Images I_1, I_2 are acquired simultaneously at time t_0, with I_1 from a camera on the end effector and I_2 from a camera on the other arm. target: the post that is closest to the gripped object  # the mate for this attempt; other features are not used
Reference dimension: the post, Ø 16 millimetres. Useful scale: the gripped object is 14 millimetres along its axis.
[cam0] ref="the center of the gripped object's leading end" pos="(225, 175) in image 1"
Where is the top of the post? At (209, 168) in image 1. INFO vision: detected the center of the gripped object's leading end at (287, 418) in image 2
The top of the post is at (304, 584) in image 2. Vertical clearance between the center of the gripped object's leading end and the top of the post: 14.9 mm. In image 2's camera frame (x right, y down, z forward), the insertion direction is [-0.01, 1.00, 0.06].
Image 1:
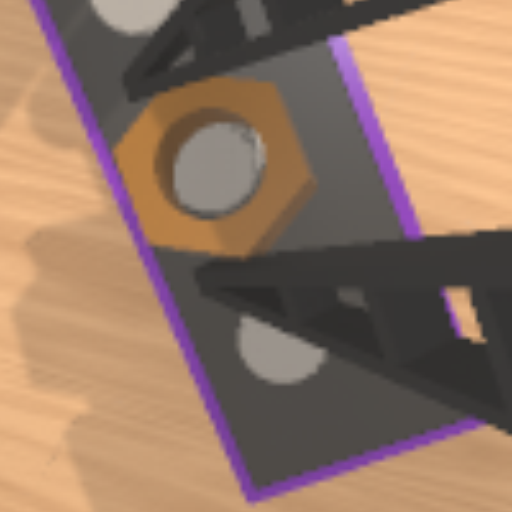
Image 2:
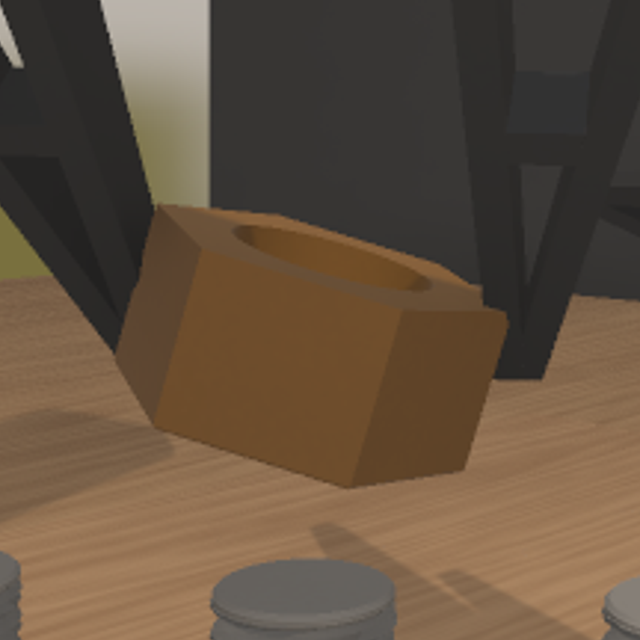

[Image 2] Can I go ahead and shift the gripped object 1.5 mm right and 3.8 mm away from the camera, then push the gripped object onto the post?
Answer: No. Tilt the gripped object's back end 15 degrees left and 5 degrees away from the camera, pivoting on its leading end. Then make that move, and push it straight on.
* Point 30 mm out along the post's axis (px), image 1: (187, 196)
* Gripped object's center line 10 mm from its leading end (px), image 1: (213, 166)
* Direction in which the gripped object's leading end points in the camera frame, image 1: [0.26, 0.02, 0.96]
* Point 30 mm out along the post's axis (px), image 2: (306, 227)
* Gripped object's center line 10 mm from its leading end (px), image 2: (321, 300)
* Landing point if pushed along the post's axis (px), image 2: (286, 600)
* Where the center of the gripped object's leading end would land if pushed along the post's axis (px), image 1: (233, 162)
